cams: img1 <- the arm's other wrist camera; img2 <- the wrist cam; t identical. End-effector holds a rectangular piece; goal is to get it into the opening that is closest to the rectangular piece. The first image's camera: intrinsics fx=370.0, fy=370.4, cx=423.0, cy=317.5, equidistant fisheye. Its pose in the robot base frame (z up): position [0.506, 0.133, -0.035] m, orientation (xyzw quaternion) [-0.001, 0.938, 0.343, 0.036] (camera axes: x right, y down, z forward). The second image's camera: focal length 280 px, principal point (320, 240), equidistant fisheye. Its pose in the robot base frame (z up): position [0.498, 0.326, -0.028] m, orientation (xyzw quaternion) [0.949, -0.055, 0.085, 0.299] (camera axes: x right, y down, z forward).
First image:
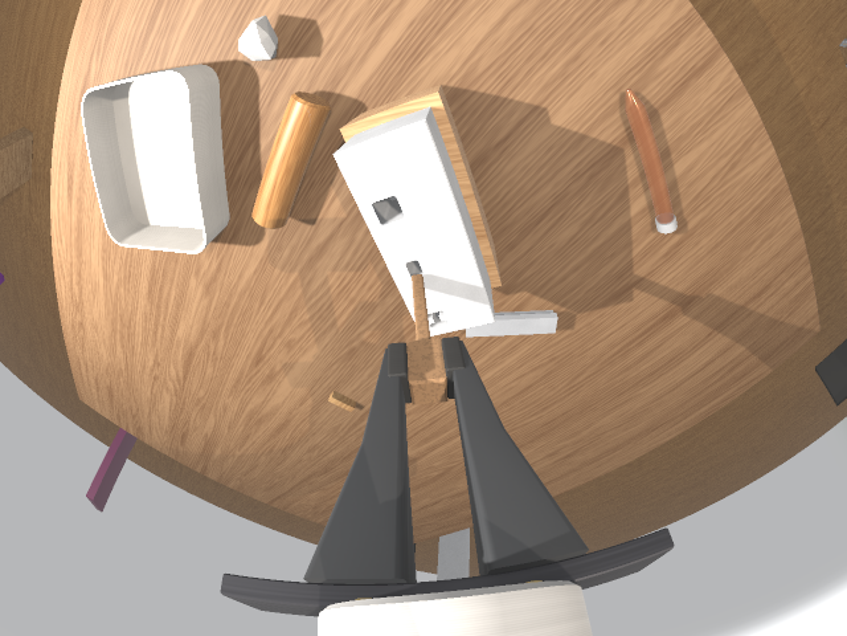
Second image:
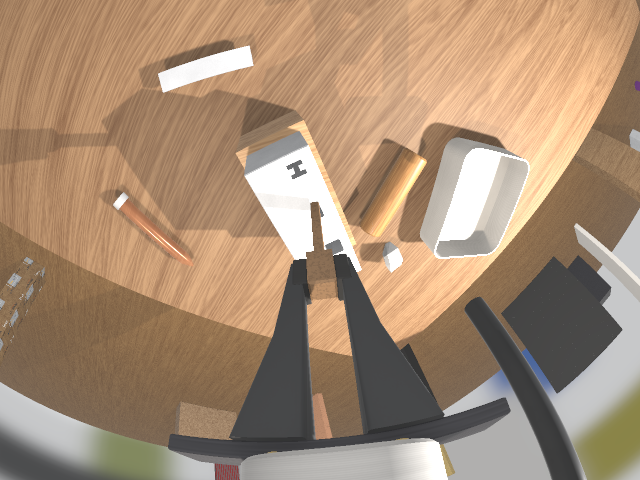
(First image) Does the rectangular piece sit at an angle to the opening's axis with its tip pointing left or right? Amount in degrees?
7.2° left

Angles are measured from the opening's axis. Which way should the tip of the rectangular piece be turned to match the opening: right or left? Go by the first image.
Right

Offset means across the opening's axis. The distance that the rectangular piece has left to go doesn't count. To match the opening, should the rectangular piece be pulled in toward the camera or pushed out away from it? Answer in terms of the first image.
Pulled in

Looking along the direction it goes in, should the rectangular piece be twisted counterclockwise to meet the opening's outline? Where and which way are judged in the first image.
Yes.

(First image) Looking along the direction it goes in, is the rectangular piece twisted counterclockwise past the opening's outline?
No.

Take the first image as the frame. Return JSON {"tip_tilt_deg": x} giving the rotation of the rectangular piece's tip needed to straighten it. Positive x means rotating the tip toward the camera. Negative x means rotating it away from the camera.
{"tip_tilt_deg": 3.7}

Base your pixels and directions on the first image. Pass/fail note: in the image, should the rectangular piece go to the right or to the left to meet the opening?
To the left

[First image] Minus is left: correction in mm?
-2.5 mm
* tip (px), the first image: (417, 282)
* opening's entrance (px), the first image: (414, 269)
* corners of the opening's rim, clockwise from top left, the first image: (404, 263), (417, 259), (424, 276), (412, 279)
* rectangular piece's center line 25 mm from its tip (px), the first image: (420, 312)
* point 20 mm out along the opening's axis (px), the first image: (410, 293)
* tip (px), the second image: (315, 207)
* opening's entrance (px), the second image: (317, 212)
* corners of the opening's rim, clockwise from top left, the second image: (309, 208), (319, 203), (324, 216), (315, 220)
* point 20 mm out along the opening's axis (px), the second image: (323, 227)
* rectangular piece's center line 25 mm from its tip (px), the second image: (317, 230)
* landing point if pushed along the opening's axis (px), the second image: (314, 205)
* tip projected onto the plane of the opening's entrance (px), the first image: (418, 278)

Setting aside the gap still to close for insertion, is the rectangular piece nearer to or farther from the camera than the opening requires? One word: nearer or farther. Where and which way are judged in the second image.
nearer

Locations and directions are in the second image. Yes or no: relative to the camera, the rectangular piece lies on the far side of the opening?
No

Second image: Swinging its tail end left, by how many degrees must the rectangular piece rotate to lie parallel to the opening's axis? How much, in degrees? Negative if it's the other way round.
-8.1

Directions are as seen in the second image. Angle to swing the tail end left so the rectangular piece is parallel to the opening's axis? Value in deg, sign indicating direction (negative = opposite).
-8.1
